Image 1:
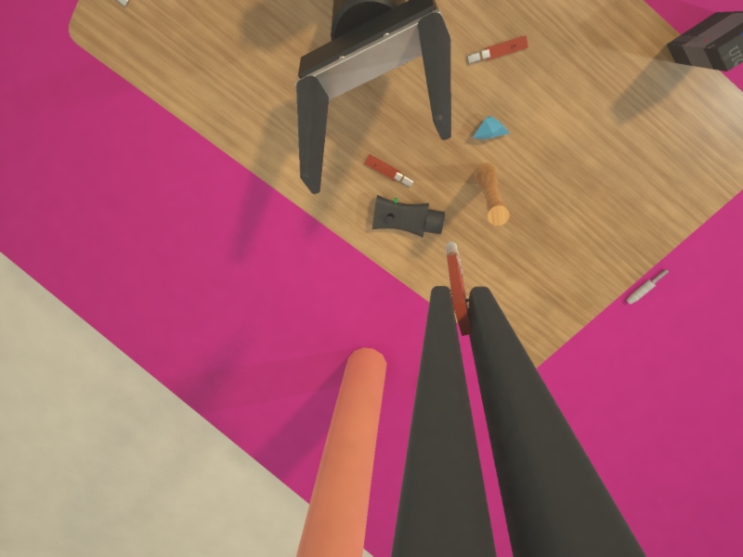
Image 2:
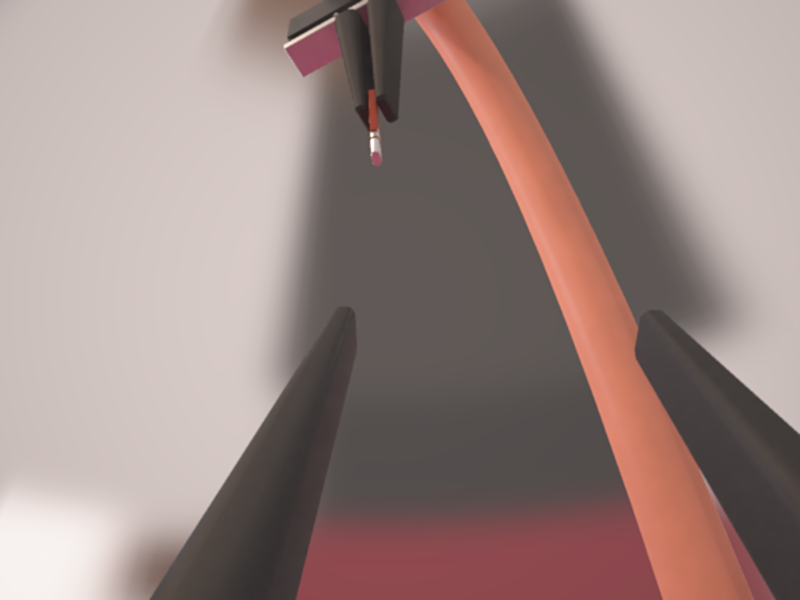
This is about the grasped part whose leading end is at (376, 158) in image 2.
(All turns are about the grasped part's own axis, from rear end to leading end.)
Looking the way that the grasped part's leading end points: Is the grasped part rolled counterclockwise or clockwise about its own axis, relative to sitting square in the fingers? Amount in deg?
Counterclockwise, 17°
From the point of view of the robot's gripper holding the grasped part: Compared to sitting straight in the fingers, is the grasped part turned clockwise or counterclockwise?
Counterclockwise
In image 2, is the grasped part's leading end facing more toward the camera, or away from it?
Toward
